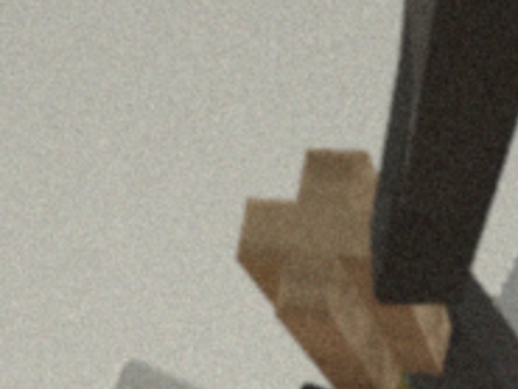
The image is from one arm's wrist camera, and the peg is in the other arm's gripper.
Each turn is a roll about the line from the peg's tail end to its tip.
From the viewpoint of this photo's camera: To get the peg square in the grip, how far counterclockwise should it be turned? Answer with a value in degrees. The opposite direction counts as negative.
-13.6
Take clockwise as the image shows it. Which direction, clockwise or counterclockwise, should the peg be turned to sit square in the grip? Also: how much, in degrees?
clockwise, 13.6°
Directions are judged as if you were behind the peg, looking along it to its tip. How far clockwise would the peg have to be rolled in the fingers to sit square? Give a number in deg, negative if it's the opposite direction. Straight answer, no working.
-13.6
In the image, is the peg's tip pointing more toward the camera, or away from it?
toward
